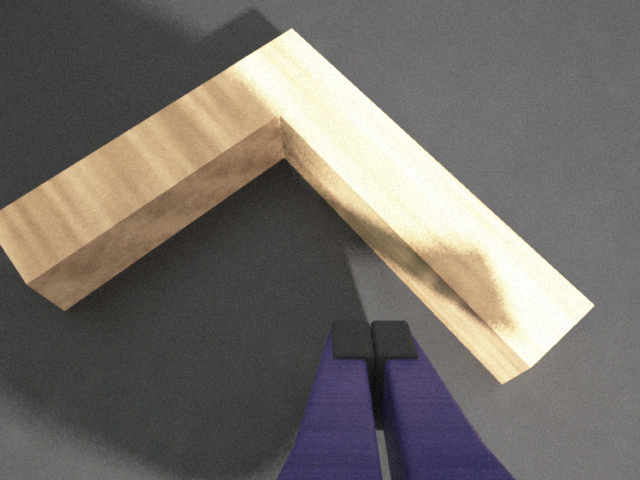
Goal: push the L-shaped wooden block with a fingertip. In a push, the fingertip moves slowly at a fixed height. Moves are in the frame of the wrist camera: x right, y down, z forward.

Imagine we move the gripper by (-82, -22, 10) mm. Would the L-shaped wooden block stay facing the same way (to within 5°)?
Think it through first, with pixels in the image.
The push goes from (368, 355) to (14, 251).
In the image, it goes mostly left.
The center of mass is at (291, 190). Projected to the push's height, it's at (291, 184).
The push's line passes below the center of mass.
Pushing left, below the center of mass, turns it clockwise.
Answer: No.
